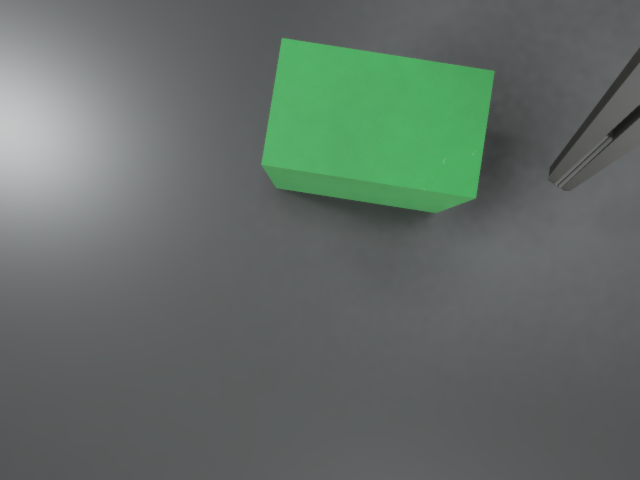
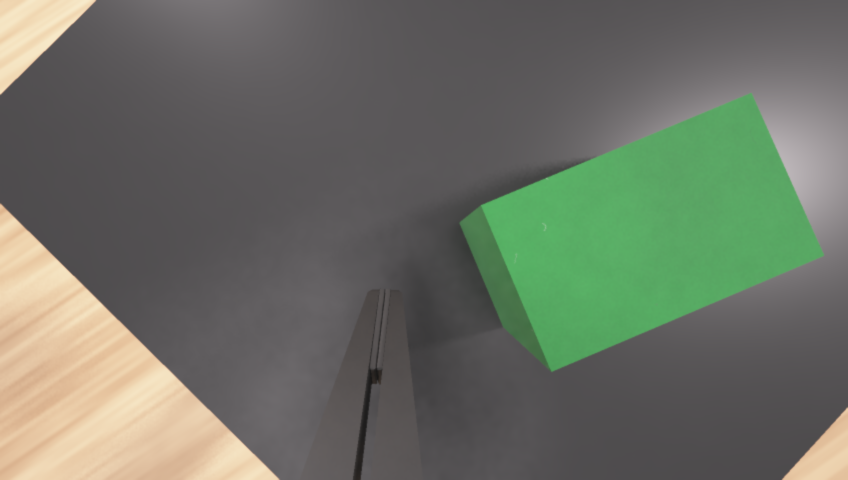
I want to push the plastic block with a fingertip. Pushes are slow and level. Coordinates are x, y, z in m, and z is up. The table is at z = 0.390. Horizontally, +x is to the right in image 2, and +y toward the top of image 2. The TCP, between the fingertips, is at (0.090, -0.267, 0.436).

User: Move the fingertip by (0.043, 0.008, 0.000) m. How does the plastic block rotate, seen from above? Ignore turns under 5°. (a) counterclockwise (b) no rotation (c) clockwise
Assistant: b

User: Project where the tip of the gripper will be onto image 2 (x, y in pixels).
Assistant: (537, 268)

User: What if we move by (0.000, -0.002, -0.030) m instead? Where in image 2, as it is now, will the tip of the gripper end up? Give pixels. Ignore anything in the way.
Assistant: (393, 292)

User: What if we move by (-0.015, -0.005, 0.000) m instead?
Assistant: (332, 315)

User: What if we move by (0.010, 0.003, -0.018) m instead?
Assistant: (421, 281)

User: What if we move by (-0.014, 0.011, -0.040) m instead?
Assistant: (358, 255)
